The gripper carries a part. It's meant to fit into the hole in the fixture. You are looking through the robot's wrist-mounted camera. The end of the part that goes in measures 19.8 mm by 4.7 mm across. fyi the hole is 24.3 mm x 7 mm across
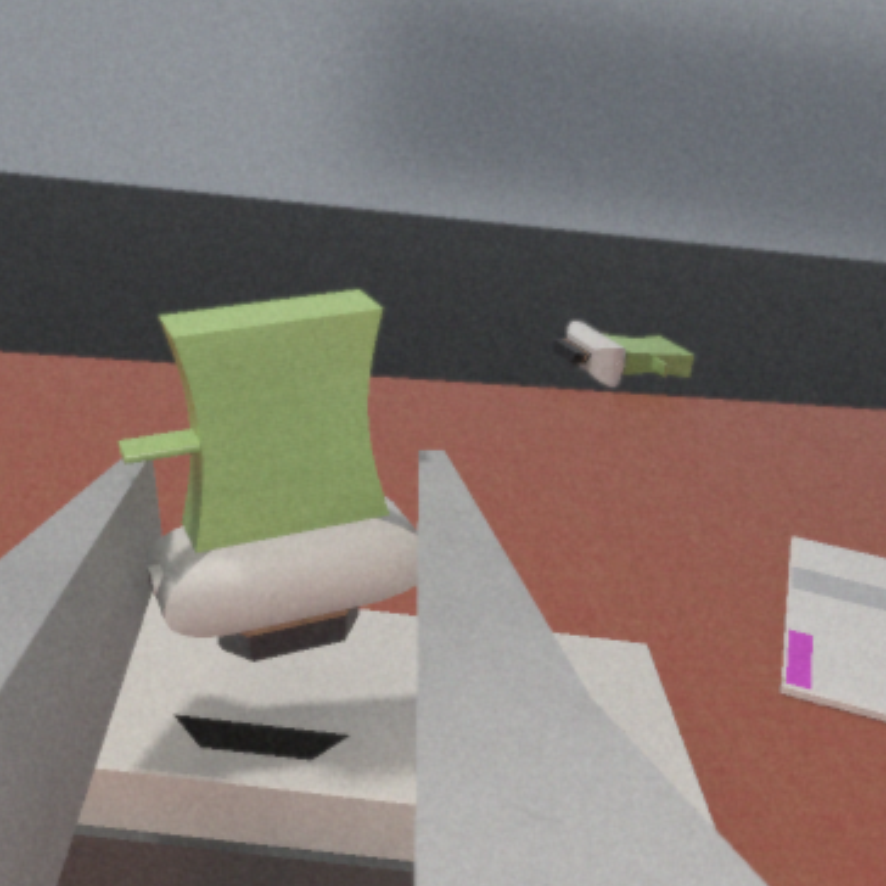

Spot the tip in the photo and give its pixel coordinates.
x=295, y=642
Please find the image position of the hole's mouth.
x=259, y=739
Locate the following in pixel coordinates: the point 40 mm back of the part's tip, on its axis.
x=274, y=363
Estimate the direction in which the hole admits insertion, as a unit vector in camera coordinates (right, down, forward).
[-0.14, 0.94, 0.31]
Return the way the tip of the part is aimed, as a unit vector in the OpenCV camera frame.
[0.02, 0.92, 0.39]
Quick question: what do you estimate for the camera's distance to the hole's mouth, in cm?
16.8 cm
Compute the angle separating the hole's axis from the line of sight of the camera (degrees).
57 degrees
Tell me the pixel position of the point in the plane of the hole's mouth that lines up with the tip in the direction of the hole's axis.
x=286, y=716
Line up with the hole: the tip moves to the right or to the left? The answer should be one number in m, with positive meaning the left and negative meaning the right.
0.0033
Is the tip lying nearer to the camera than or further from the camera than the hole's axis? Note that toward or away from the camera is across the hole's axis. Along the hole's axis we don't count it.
Further
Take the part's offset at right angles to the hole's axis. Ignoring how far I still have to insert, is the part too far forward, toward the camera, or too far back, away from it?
It's too far back.
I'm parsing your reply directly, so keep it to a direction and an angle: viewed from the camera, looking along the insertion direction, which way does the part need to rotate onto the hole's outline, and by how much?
clockwise 21°
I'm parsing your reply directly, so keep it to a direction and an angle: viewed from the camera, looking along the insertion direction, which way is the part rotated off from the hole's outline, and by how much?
counterclockwise 21°
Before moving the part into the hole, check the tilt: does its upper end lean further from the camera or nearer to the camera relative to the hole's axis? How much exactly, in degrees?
Nearer, 4 degrees
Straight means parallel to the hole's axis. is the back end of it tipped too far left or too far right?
left
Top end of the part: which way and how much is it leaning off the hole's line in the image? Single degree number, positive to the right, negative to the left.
-9°
